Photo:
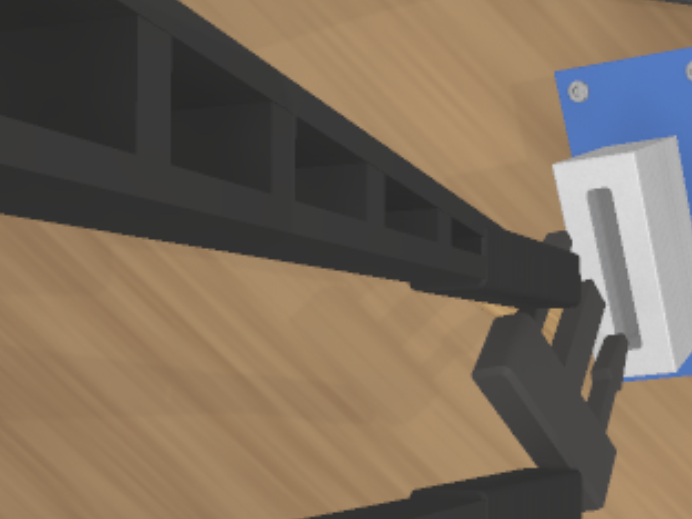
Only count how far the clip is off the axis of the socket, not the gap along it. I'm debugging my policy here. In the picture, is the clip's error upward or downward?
Downward

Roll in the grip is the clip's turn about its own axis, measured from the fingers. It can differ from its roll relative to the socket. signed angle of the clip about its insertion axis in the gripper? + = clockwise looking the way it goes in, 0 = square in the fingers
-11.6°

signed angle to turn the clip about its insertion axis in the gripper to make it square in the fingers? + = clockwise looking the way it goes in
+11.6°

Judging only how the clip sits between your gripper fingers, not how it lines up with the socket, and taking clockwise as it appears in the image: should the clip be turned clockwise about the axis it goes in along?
Yes

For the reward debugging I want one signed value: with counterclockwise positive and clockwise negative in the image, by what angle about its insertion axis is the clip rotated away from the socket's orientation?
5.0°

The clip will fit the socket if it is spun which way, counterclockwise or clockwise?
clockwise

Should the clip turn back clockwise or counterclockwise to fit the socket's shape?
clockwise

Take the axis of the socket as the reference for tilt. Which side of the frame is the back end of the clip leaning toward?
Right

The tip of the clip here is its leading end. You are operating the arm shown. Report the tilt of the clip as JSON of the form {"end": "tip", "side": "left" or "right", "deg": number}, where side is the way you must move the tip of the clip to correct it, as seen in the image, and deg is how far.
{"end": "tip", "side": "right", "deg": 4.4}

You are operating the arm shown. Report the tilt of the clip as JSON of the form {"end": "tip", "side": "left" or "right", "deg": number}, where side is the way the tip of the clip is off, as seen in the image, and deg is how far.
{"end": "tip", "side": "left", "deg": 4.4}

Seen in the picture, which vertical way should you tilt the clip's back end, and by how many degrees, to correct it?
Up, 26.3°

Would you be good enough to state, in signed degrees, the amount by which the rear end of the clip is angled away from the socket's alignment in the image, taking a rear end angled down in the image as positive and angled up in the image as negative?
+26.3°
